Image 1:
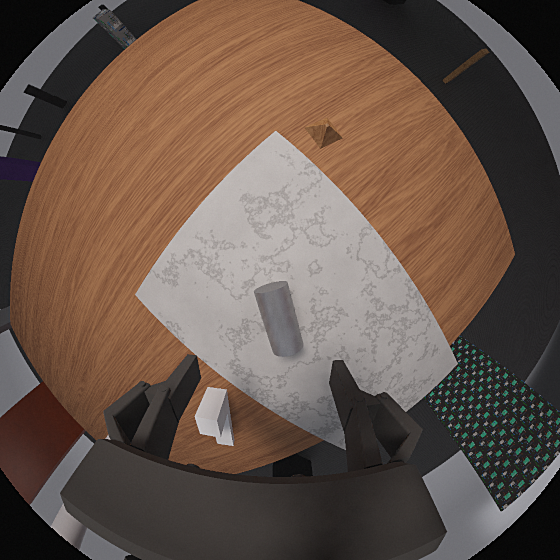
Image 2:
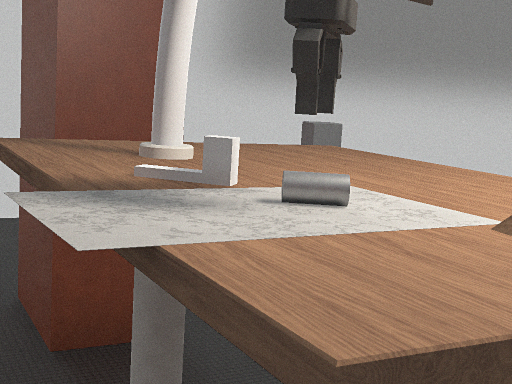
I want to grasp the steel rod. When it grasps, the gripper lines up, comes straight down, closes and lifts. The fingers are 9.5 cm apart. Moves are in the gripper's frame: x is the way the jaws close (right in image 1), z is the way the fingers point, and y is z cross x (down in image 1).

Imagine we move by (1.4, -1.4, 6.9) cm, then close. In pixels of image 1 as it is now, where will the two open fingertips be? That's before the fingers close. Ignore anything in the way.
(234, 315) and (330, 317)

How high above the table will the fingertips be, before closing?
2.8 cm

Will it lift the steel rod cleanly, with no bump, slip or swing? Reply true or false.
false
